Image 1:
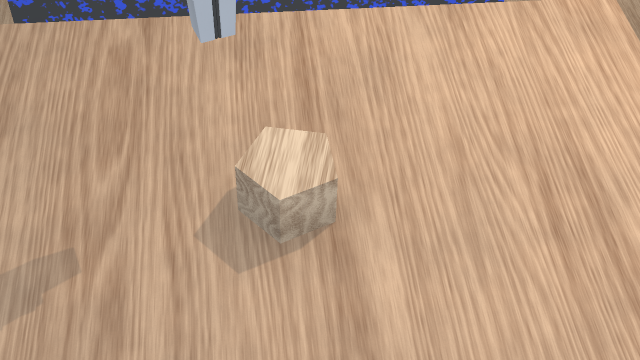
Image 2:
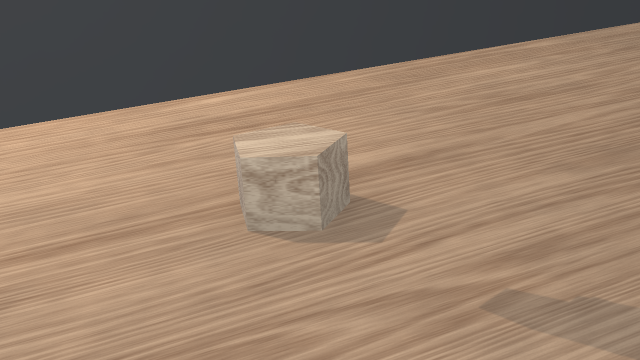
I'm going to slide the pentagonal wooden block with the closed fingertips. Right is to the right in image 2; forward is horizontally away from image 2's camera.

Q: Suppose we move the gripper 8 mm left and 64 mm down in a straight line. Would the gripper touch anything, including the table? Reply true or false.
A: false
